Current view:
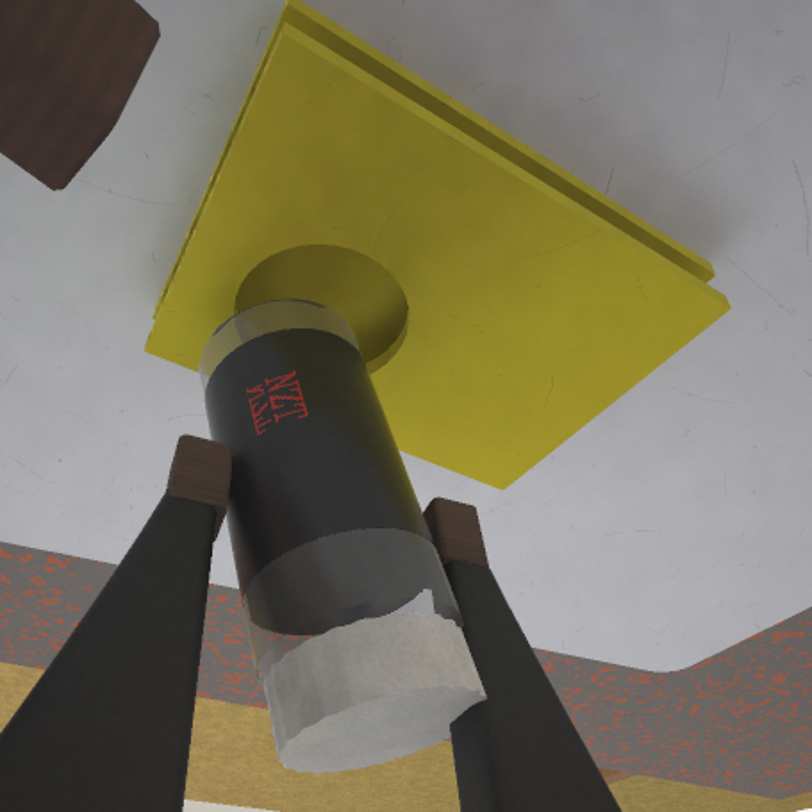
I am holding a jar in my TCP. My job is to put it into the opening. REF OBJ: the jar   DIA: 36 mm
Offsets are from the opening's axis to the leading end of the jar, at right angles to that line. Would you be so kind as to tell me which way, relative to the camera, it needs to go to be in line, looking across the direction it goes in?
Toward the camera

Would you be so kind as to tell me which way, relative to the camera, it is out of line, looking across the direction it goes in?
Away from the camera

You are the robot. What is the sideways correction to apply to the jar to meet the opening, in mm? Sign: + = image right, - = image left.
+9 mm

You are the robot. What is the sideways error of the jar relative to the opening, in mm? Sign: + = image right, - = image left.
-9 mm

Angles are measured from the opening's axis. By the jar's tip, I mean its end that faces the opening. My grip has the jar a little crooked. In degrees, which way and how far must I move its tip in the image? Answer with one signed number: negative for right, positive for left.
-15°

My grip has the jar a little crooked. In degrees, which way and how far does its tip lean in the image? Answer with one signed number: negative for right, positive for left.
15°

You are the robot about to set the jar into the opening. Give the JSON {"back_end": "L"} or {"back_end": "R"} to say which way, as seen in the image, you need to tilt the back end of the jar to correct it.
{"back_end": "L"}
